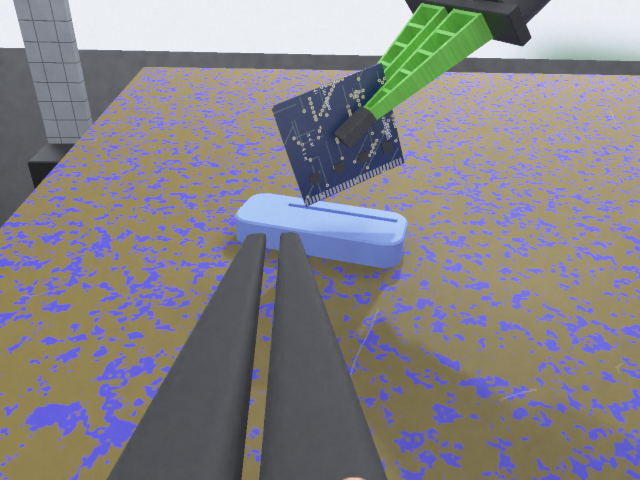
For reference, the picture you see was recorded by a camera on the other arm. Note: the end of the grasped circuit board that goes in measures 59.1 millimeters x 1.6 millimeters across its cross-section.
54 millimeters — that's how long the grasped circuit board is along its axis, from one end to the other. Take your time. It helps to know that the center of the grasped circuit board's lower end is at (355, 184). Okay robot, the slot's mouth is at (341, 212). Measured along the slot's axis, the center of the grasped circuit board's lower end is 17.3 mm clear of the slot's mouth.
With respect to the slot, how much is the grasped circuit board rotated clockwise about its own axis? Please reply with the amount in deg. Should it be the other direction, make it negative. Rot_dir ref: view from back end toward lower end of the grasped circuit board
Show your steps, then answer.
Across its lower end, its midline runs from (307, 205) to (402, 163)
Matched to the slot, that would run from (306, 192) to (409, 175)
So it's rolled about 37° counterclockwise
So: -37
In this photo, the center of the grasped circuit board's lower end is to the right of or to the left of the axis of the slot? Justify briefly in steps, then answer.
Lower end at (355, 184), slot at (341, 212)
Gap along the axis ≈ 17.3 mm
Pushed straight in, it lands at (353, 213)
Its miss has a component of 11.8 px right
Scale that way ≈ 1.83 px/mm
Offset = 11.8 / 1.83 = 6.4 mm
So: right
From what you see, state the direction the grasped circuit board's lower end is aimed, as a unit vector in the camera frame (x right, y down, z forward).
[0.28, 0.83, 0.48]
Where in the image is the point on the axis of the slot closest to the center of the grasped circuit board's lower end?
(343, 183)
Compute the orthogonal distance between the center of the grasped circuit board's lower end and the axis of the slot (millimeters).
6.4 mm
